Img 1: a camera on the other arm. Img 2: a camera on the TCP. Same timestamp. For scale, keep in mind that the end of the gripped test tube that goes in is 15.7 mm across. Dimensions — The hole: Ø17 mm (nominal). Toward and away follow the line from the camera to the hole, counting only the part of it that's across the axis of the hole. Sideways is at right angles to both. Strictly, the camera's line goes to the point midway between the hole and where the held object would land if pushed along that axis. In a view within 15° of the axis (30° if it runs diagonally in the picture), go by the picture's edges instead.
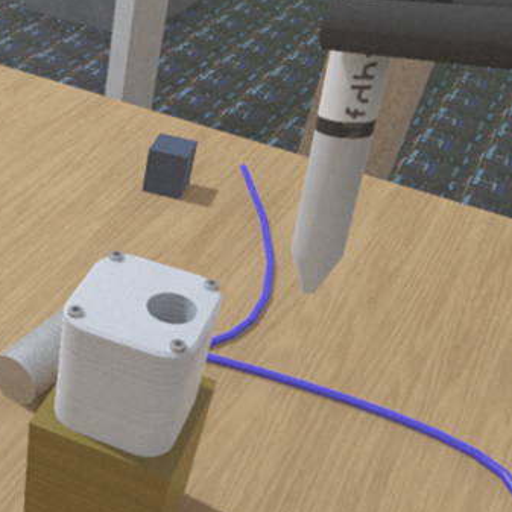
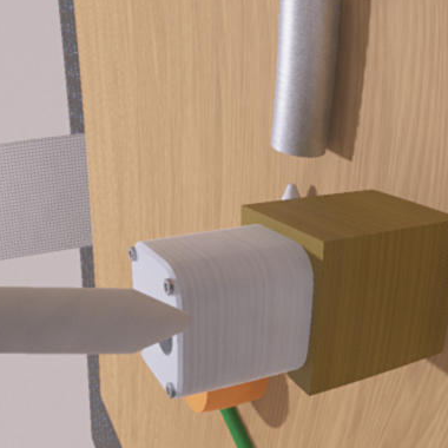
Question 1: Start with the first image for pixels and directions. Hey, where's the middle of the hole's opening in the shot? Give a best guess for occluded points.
(171, 308)
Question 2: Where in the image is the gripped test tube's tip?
(308, 291)
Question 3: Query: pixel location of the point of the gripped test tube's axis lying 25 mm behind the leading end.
(324, 219)
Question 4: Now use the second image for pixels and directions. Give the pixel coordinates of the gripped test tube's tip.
(188, 321)
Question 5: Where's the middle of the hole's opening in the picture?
(163, 330)
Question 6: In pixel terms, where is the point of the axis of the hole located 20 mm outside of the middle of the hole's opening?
(103, 341)
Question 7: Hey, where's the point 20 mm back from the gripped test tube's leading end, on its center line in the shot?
(107, 321)
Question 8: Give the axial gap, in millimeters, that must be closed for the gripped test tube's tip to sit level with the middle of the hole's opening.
7.2 mm
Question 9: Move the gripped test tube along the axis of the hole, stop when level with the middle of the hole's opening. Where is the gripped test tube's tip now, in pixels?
(214, 316)
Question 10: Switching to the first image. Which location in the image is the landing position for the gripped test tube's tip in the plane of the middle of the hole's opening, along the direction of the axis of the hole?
(302, 308)
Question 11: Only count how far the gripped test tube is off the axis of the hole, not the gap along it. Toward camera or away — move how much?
17.0 mm toward the camera.
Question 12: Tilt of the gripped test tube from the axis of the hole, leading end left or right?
right
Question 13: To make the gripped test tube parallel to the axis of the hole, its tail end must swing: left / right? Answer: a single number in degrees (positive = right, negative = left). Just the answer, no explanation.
6
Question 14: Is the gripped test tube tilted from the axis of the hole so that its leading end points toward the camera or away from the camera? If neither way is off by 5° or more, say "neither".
toward
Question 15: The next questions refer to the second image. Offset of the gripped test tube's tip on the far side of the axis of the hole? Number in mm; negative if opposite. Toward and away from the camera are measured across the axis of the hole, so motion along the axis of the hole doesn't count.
-43.7
